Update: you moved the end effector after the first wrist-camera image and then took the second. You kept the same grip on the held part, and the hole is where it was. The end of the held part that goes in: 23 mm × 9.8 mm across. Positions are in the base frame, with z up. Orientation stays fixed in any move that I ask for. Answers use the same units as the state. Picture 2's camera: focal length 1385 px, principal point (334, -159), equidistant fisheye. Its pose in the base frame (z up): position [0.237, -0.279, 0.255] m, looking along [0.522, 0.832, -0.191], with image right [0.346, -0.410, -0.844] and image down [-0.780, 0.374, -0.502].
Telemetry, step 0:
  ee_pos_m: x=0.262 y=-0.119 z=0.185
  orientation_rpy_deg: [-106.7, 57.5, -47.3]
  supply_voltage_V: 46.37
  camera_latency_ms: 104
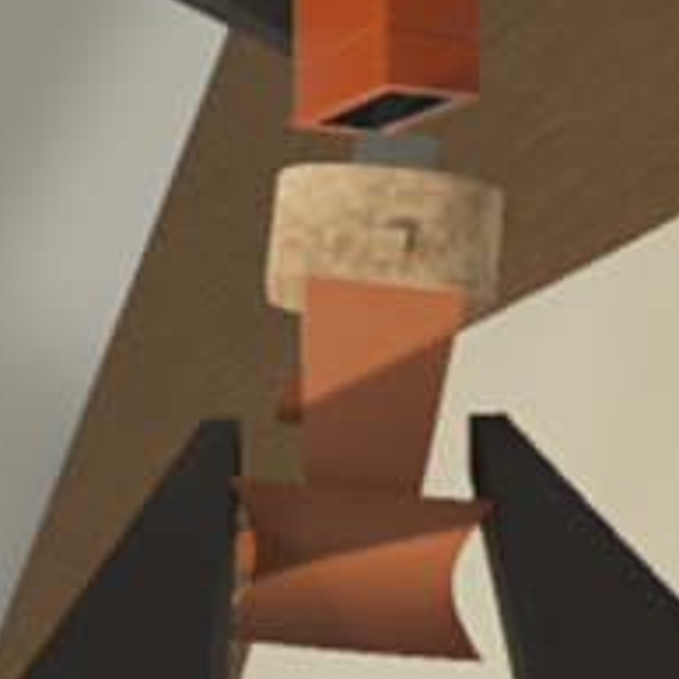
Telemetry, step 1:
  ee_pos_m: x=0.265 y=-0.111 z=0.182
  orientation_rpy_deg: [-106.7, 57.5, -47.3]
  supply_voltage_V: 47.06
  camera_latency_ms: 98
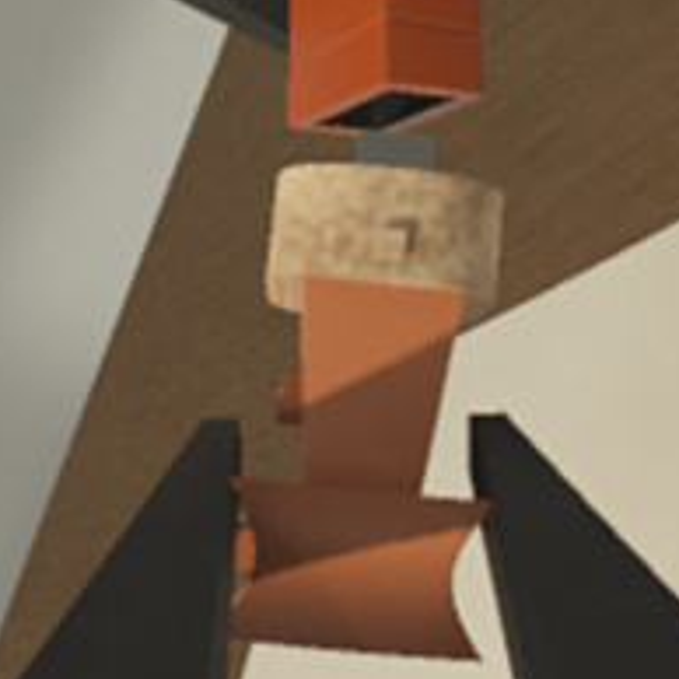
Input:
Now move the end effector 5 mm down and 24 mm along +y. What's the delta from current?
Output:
x=0.000 y=0.024 z=-0.005
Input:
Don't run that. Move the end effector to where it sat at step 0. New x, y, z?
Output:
x=0.262 y=-0.119 z=0.185
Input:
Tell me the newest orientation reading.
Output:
[-106.7, 57.5, -47.3]
